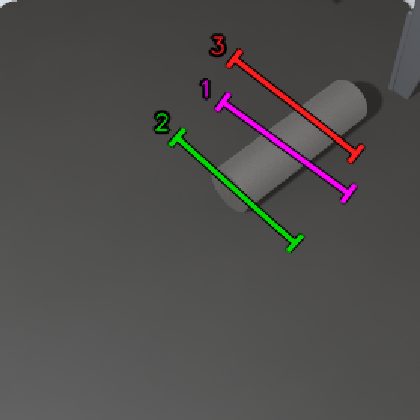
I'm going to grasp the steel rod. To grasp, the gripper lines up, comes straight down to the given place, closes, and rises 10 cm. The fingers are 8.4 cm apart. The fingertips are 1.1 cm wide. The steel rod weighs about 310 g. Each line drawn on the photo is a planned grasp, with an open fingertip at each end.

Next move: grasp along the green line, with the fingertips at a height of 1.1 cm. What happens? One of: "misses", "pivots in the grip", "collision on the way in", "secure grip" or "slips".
secure grip
